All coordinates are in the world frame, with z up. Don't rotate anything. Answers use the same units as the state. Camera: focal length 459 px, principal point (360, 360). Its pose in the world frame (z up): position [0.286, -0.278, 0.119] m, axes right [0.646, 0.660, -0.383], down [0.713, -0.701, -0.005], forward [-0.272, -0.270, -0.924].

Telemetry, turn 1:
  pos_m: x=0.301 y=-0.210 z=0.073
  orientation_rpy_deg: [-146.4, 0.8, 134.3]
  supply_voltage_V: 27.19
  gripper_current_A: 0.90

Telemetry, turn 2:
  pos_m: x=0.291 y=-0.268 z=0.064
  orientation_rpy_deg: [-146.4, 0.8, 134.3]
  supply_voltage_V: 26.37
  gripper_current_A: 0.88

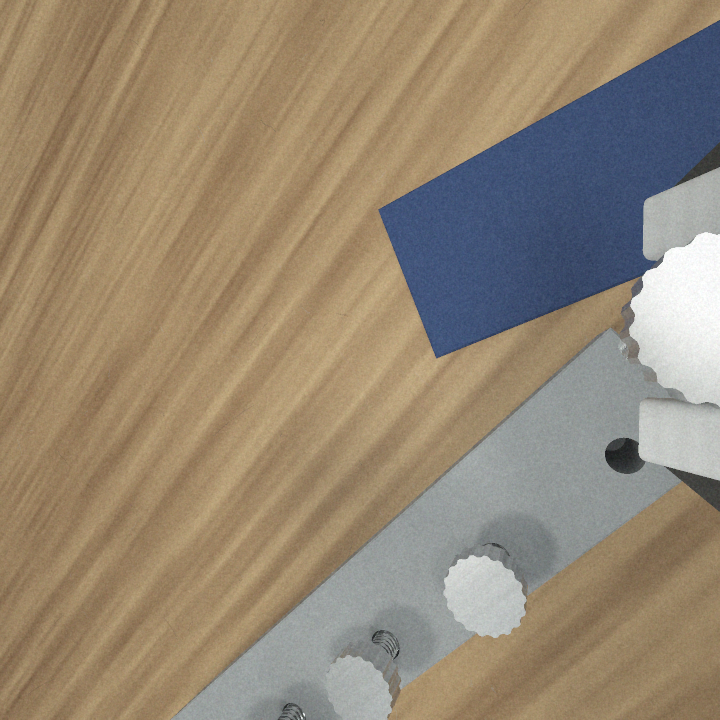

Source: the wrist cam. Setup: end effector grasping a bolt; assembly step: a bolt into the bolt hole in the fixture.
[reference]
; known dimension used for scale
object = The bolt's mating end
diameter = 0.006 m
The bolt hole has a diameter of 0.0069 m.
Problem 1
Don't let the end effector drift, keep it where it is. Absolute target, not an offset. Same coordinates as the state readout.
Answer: x=0.291 y=-0.268 z=0.064
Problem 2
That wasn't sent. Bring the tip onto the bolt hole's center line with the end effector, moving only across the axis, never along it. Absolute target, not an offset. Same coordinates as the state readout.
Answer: x=0.306 y=-0.282 z=0.064
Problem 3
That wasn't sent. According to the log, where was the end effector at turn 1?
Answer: x=0.301 y=-0.210 z=0.073
